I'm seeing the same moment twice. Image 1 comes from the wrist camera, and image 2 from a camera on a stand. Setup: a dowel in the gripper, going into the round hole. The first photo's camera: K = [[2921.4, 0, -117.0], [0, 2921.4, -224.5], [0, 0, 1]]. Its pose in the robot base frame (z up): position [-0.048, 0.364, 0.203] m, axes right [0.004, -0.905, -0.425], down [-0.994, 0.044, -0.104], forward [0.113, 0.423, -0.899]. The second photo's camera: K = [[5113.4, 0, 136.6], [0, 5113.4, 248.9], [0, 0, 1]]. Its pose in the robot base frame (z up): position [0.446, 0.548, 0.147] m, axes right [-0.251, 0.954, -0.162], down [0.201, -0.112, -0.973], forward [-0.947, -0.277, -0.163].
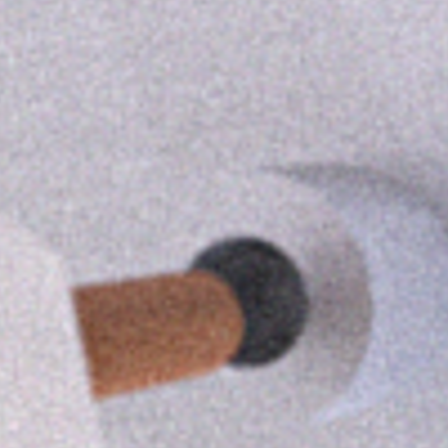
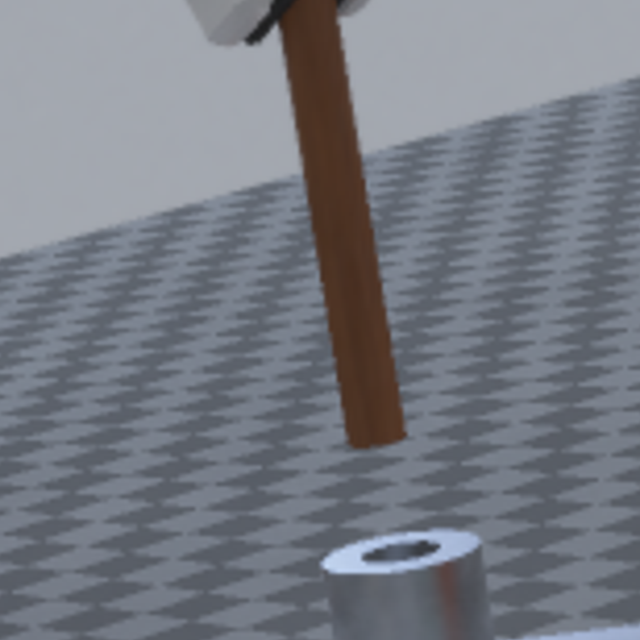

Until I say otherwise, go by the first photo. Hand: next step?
It's lined up and straight, so push it straight in.
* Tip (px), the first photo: [191, 323]
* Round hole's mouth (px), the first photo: [243, 301]
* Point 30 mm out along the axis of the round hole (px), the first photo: [67, 334]
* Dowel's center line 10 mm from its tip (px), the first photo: [133, 334]
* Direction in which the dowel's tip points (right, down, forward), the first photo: [0.42, 0.11, 0.90]
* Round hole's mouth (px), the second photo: [400, 552]
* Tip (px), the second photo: [377, 440]
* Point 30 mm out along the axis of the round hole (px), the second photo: [356, 272]
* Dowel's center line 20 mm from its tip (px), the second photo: [346, 253]
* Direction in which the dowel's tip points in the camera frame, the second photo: [0.17, 0.97, 0.16]
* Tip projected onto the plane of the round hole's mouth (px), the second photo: [395, 551]
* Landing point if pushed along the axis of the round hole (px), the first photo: [255, 310]
